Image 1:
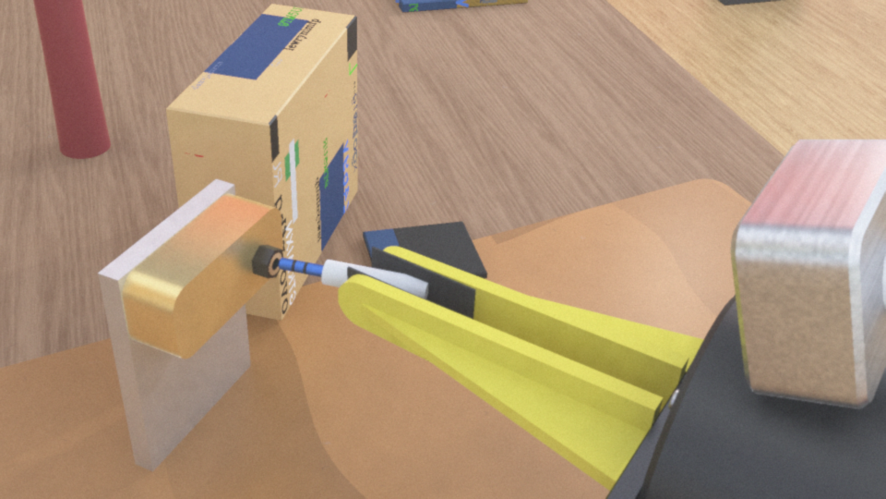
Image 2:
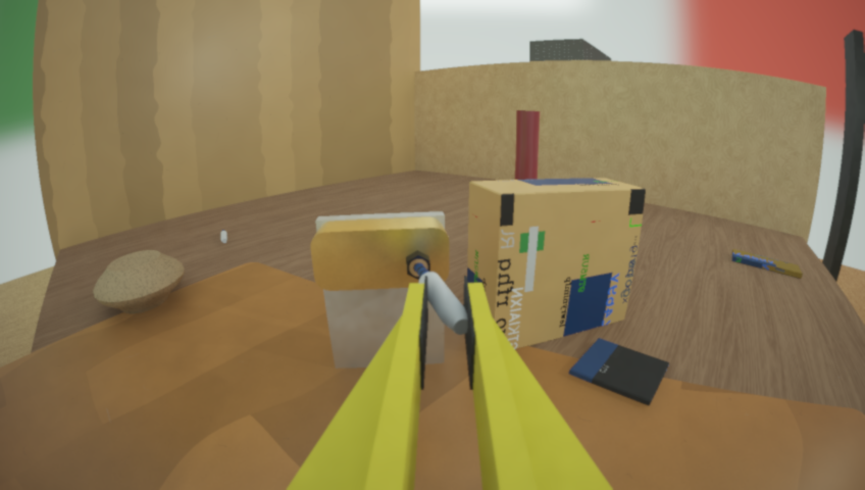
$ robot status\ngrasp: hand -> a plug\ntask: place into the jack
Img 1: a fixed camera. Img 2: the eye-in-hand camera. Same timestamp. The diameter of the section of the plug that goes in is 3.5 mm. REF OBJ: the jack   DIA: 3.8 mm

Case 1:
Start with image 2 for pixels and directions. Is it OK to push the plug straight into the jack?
No. Tilt the plug's tail end 10° left, pivoting on its tip. Move the plug 1.0 mm to the far side. Then slide it straight in.
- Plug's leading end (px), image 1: [279, 263]
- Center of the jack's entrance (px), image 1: [275, 264]
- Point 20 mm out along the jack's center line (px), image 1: [336, 284]
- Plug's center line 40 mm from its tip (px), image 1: [413, 288]
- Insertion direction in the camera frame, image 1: [-0.91, -0.28, 0.31]
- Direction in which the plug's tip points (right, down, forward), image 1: [-0.97, -0.18, 0.17]
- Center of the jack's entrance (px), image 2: [418, 267]
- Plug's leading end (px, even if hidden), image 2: [418, 266]
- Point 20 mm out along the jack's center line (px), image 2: [423, 291]
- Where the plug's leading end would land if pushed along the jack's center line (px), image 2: [418, 265]
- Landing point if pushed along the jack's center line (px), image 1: [275, 261]
